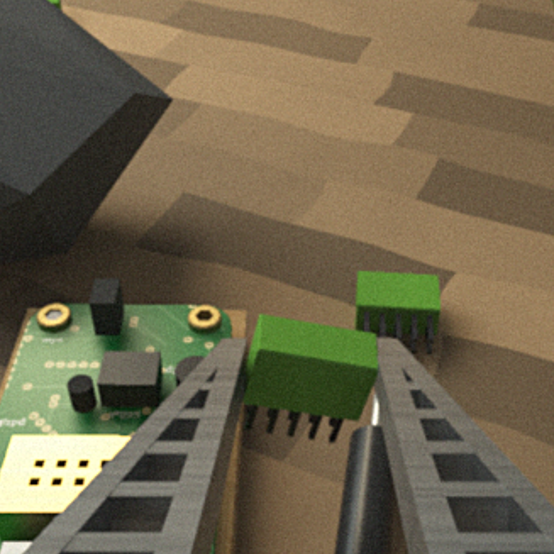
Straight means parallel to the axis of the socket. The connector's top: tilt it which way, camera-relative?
Away from the camera.
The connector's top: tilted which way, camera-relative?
Toward the camera.
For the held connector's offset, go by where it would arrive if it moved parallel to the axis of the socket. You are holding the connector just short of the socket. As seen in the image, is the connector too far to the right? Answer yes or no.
Yes
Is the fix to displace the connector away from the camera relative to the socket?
No
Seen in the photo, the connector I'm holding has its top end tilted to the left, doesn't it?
No
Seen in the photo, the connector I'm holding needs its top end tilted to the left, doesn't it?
Yes
